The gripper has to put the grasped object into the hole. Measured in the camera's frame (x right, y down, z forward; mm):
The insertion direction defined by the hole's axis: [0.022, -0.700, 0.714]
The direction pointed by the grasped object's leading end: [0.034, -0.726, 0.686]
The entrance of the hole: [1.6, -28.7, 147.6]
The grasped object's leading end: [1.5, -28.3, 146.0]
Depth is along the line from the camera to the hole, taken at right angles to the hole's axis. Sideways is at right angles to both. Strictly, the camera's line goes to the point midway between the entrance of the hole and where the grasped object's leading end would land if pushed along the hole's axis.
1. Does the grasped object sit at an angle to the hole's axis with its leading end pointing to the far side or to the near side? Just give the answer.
near side
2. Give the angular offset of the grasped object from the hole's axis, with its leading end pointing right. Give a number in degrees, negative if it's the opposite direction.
1
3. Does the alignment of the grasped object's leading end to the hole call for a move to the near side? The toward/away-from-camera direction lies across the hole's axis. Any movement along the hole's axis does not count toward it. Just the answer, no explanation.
no
